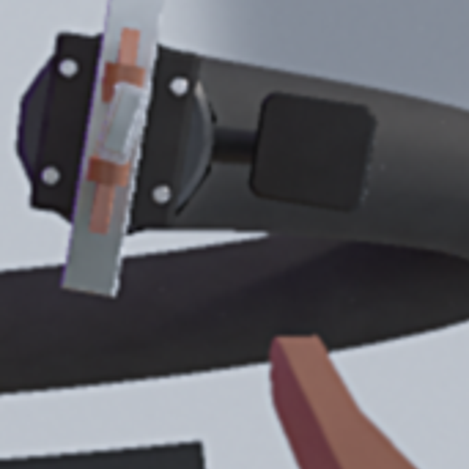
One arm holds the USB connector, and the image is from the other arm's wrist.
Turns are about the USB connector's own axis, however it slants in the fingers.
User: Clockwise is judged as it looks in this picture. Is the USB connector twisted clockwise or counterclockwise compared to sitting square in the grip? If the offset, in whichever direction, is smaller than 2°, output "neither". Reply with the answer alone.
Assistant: Clockwise

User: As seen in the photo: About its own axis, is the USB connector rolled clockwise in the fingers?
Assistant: Yes

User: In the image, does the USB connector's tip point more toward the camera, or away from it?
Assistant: Toward

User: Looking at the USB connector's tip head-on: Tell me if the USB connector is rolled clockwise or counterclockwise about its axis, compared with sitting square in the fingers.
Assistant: Clockwise

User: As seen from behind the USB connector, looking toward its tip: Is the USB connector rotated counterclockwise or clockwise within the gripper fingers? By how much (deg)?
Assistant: 9.6° counterclockwise
